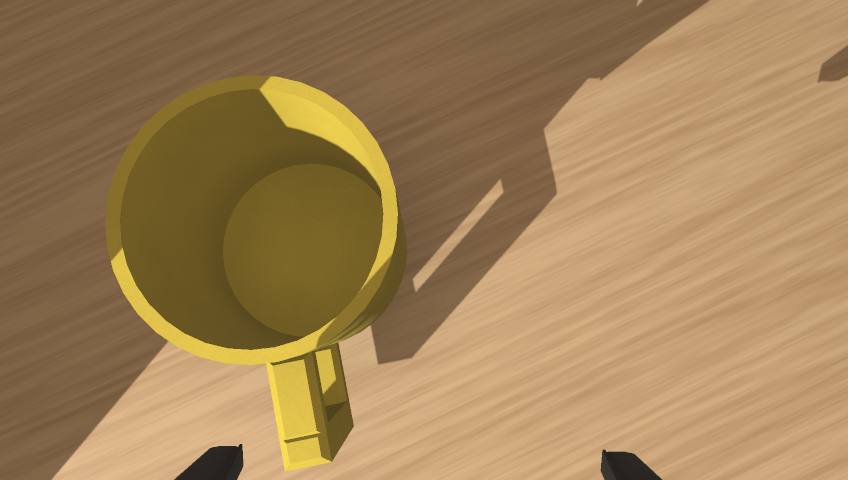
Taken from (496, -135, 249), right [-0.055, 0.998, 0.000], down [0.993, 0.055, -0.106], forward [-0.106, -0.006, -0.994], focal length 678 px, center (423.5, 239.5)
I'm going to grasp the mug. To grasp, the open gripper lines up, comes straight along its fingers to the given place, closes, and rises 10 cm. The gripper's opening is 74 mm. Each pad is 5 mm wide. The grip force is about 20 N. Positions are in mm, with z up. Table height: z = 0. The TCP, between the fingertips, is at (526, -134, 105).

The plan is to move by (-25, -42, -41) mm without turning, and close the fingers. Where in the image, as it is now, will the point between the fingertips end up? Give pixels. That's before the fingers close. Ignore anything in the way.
(271, 320)

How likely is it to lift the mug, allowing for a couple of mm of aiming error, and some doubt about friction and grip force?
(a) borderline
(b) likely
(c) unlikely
b
